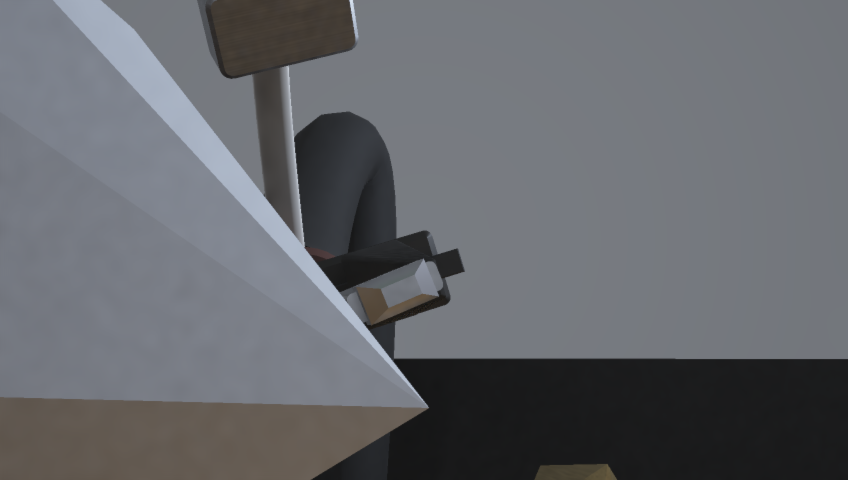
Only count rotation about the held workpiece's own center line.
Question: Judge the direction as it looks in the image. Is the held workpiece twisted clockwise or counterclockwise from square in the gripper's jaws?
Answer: counterclockwise
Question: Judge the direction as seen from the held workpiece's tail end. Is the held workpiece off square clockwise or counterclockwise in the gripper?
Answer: clockwise
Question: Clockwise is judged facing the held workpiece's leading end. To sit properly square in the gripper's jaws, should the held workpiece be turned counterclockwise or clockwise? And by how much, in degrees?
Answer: 5° clockwise
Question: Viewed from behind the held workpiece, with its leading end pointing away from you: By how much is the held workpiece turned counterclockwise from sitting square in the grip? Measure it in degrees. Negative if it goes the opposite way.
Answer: -5
